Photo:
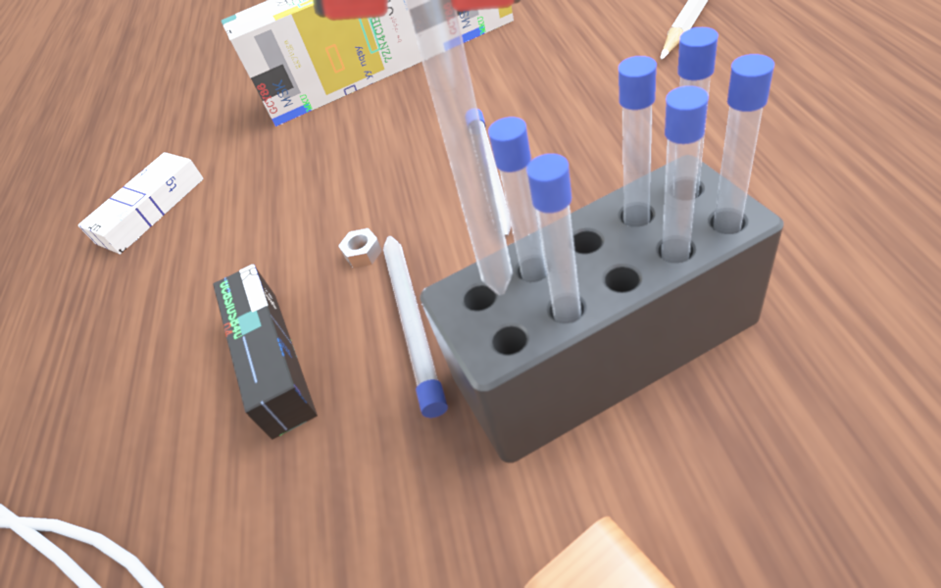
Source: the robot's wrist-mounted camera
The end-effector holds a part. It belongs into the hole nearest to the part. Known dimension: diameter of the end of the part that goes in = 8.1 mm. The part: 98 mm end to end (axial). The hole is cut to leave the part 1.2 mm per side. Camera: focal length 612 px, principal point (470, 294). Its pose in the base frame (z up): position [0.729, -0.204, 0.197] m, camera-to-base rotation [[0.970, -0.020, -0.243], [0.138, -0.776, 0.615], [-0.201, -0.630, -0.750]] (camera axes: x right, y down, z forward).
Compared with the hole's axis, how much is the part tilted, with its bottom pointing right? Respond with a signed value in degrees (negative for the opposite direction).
-1
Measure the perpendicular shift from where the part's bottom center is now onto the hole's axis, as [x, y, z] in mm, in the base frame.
[-1.1, -0.2, 0.0]
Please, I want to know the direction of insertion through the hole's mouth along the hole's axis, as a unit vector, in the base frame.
[0.00, 0.00, -1.00]
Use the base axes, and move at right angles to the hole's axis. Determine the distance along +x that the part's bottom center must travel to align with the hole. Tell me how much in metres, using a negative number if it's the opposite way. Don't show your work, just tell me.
-0.001
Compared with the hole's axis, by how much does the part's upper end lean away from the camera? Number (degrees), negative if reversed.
0
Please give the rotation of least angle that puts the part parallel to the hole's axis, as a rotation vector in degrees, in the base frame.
[0, -1, 0]
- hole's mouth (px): (509, 338)
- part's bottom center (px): (500, 292)
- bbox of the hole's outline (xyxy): [491, 324, 526, 353]
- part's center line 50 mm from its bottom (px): (463, 140)
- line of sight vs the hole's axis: 36°
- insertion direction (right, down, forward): [0.20, 0.63, 0.75]
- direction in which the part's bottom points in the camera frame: [0.19, 0.63, 0.75]
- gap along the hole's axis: 0.022 m
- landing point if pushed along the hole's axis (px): (512, 338)
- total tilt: 1°
